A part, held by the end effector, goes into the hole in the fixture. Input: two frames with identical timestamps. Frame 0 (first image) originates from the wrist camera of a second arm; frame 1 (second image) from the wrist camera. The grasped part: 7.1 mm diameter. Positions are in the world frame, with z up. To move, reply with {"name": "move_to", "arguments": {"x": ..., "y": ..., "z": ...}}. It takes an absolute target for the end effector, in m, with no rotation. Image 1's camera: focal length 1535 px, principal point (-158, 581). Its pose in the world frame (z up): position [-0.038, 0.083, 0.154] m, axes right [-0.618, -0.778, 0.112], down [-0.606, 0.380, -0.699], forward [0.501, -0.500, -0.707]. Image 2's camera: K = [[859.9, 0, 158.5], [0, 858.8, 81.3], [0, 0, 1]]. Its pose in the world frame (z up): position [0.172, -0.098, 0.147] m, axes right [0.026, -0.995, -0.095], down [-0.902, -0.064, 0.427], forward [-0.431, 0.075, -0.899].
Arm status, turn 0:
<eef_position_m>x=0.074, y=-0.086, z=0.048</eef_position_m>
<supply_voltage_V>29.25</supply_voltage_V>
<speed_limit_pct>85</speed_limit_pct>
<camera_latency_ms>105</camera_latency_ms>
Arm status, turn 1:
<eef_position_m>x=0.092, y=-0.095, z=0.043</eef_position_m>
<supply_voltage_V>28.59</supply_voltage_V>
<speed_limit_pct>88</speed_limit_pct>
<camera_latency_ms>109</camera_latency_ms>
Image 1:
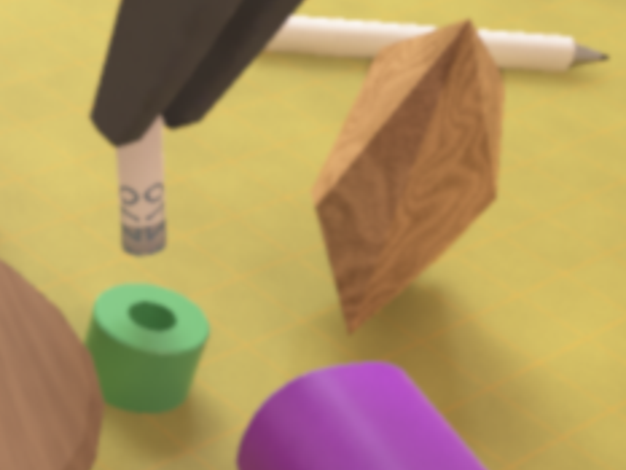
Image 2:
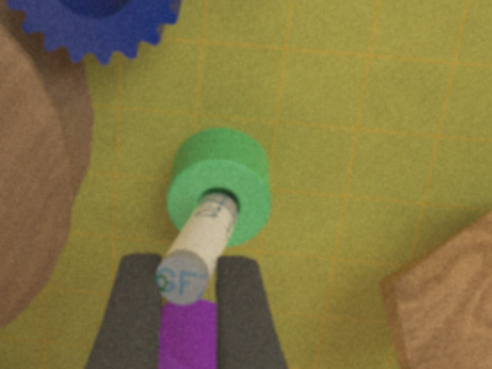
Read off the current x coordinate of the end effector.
0.092

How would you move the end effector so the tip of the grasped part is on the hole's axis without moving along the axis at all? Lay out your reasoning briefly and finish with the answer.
Now at x=0.092, y=-0.095, z=0.043
Move by x=-0.005, y=0.000, z=0.000
x: 0.092 - 0.005 = 0.087
y: -0.095 + 0.000 = -0.095
z: 0.043 + 0.000 = 0.043
=> {"name": "move_to", "arguments": {"x": 0.087, "y": -0.095, "z": 0.043}}

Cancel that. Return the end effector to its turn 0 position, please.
{"name": "move_to", "arguments": {"x": 0.074, "y": -0.086, "z": 0.048}}
